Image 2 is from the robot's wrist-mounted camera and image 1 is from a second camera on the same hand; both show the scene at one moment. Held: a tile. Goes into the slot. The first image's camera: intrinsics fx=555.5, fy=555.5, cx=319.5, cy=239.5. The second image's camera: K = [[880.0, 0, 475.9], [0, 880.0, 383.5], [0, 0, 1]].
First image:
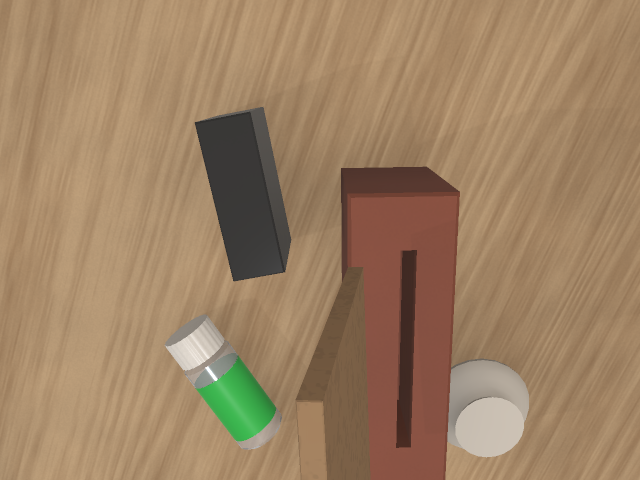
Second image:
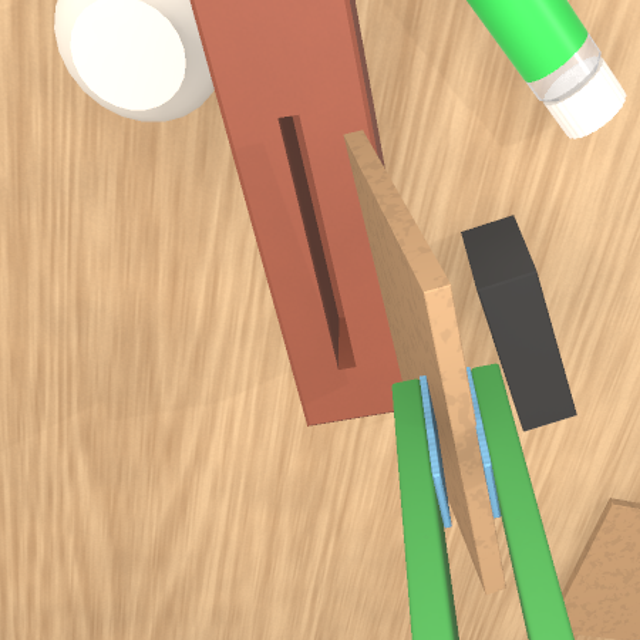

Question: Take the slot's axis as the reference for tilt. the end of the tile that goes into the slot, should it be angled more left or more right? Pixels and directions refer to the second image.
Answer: right
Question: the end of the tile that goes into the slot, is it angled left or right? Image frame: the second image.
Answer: left
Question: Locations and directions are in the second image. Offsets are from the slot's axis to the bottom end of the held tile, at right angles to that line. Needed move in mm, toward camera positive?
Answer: -3 mm
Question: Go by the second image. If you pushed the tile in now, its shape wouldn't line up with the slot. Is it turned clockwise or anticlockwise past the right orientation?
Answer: It's turned anticlockwise past it.
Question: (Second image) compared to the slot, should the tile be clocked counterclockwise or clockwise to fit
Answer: clockwise
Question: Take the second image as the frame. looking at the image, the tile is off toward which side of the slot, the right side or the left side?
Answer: the right side
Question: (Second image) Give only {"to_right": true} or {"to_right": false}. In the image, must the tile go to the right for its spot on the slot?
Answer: {"to_right": false}
